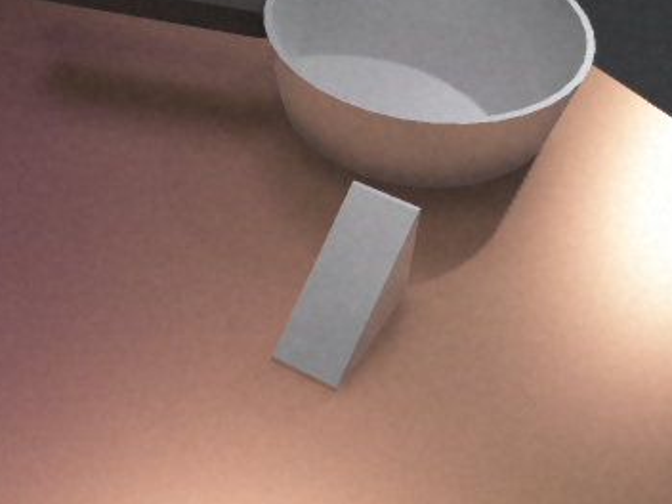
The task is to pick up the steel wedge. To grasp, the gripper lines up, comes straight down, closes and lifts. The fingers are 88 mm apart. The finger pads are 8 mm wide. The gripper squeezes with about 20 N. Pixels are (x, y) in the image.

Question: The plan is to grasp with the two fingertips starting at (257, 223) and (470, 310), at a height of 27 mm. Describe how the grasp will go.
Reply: It's held firmly, and lifts cleanly.
